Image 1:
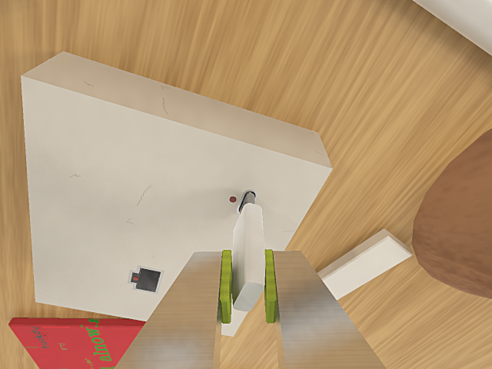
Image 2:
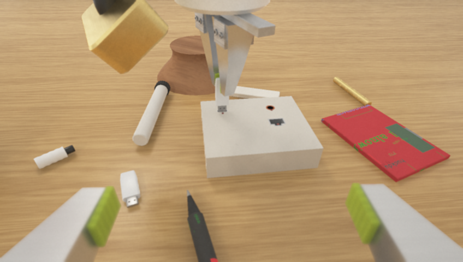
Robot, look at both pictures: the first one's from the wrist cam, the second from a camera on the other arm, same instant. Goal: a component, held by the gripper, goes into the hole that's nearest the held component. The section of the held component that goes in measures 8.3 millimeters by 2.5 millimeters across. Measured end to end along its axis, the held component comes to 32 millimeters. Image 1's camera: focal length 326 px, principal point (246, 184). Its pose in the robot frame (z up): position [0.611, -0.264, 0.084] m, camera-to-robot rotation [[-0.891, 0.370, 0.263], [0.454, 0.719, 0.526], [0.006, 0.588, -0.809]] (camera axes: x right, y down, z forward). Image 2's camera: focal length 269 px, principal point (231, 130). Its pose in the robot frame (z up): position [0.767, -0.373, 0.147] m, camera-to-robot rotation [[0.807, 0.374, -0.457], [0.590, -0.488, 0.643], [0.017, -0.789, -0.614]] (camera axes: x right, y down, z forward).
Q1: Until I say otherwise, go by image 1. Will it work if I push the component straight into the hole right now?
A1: Yes. It's lined up and straight, so guide it straight in.
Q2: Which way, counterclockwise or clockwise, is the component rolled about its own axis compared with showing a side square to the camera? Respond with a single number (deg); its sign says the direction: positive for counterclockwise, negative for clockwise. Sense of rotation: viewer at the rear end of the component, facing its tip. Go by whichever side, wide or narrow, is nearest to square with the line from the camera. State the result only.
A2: -19
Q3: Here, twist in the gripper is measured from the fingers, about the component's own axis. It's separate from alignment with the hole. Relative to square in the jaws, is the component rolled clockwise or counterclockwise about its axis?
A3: clockwise
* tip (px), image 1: (247, 203)
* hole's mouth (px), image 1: (247, 202)
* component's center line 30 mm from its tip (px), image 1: (248, 287)
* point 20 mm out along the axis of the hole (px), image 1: (247, 253)
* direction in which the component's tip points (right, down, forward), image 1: [0.00, -0.59, 0.81]
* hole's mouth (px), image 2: (222, 110)
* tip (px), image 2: (222, 110)
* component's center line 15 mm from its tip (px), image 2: (222, 96)
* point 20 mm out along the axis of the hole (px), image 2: (222, 91)
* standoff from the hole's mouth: 0 mm
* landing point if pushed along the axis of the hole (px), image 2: (222, 110)
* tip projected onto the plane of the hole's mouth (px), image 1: (247, 202)
